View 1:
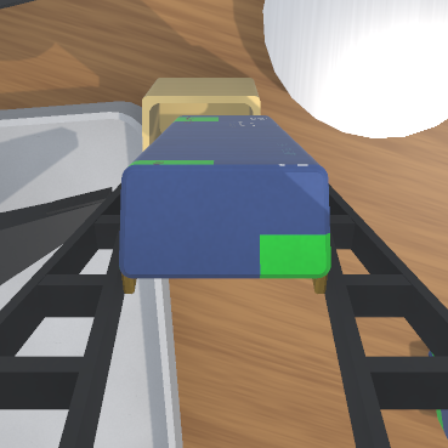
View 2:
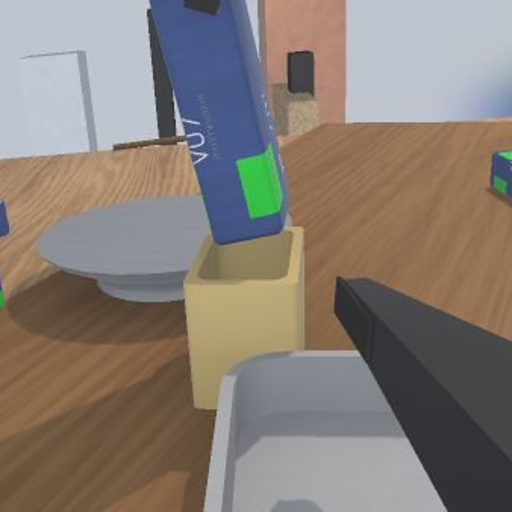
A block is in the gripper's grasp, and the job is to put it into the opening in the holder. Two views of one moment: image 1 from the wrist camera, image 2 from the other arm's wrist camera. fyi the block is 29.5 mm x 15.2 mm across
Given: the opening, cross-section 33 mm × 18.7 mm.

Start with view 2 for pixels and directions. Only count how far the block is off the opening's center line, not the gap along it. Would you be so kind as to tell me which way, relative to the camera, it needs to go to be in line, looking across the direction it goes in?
Toward the camera

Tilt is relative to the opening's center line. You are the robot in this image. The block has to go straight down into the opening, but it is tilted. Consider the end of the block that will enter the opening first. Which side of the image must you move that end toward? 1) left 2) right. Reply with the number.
1

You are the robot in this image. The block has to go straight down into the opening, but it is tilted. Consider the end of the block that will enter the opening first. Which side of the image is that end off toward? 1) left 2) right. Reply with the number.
2

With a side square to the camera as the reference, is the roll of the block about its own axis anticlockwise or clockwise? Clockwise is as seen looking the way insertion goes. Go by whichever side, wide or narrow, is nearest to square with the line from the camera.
Clockwise
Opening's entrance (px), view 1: (201, 132)
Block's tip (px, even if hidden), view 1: (224, 140)
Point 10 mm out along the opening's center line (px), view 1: (199, 142)
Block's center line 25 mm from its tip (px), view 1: (224, 155)
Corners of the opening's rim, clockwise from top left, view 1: (148, 102), (253, 102), (253, 161), (149, 161)
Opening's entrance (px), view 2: (248, 252)
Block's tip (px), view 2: (255, 221)
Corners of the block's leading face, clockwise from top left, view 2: (234, 210), (287, 198), (280, 233), (218, 246)
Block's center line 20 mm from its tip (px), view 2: (234, 136)
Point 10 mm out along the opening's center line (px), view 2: (246, 209)
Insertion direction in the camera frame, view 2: [0.09, 0.93, 0.36]
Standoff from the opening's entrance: 5.2 mm
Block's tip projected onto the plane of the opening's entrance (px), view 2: (256, 242)
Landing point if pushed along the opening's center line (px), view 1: (224, 135)

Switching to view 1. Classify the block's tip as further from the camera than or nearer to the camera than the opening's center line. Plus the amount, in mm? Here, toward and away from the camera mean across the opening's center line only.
0.4 mm further

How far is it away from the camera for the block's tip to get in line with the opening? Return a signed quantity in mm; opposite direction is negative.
-0.4
